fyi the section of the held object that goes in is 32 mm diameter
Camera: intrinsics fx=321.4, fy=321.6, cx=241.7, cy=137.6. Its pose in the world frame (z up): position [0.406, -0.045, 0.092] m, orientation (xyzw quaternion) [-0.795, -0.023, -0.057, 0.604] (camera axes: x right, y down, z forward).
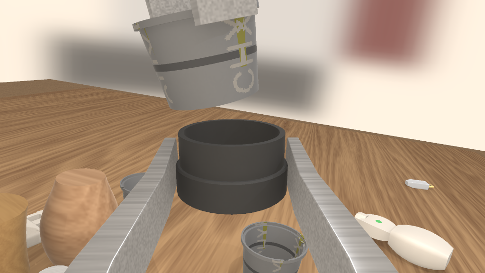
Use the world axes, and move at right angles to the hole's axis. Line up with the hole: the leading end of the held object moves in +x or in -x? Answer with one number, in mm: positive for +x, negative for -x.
6.2
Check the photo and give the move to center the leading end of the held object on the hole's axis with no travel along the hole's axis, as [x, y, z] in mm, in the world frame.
[6.2, 5.8, 0.7]
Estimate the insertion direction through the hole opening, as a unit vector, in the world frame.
[0.11, 0.01, -0.99]
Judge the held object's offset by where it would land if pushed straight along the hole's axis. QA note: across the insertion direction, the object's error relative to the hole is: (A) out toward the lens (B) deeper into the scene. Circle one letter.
A
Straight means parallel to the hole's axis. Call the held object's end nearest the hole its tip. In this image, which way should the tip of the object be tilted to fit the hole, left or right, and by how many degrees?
Left, 11 degrees
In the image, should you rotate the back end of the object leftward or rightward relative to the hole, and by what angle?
Rightward, 11°
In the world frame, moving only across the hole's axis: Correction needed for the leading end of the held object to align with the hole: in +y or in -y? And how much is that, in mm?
+y, 5.8 mm
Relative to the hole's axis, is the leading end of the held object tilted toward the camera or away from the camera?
Away
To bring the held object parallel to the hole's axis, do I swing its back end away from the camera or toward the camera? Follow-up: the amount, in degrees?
Away, 3°
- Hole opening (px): (232, 130)
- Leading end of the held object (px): (214, 96)
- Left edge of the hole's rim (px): (184, 131)
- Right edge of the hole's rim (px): (279, 130)
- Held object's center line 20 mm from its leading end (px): (201, 38)
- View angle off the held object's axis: 79°
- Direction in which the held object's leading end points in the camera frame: [0.18, 0.93, 0.33]
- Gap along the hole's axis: 14.0 mm
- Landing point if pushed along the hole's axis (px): (214, 134)
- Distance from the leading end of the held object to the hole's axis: 8.6 mm
